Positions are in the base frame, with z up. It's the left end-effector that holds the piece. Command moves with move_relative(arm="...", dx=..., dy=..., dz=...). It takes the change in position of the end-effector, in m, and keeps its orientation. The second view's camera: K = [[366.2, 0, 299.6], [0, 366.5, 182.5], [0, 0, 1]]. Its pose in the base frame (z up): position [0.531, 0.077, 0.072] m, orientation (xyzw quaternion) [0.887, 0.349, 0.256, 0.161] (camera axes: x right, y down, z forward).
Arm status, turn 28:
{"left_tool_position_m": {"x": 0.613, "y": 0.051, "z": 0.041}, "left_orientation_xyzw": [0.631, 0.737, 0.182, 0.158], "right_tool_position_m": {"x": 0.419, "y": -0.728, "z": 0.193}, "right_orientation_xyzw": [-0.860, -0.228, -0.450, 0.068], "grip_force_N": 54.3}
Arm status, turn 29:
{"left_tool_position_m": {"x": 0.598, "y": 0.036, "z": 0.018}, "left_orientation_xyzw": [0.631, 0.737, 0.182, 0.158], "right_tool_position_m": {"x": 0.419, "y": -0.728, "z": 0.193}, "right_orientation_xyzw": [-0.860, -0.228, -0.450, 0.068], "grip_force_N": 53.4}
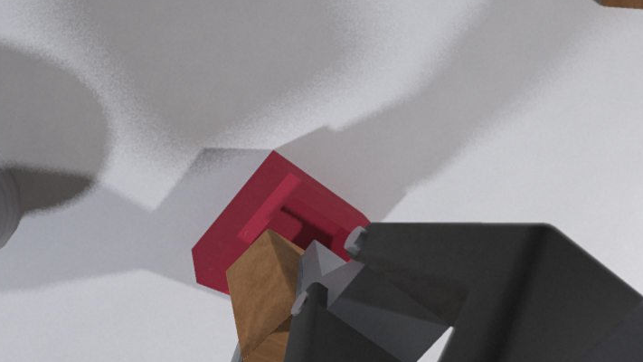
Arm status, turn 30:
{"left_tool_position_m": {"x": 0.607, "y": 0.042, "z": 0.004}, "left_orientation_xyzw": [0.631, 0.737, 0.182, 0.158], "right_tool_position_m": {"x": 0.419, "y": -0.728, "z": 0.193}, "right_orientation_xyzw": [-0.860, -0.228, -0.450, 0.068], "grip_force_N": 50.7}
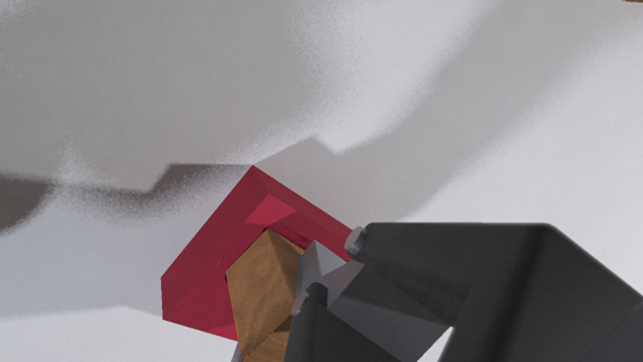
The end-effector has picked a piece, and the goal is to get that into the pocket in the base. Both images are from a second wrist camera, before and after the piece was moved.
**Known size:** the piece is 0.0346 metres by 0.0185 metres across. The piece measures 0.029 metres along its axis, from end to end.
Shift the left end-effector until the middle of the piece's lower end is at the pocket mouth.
move_relative(arm="left", dx=0.003, dy=0.001, dz=-0.001)
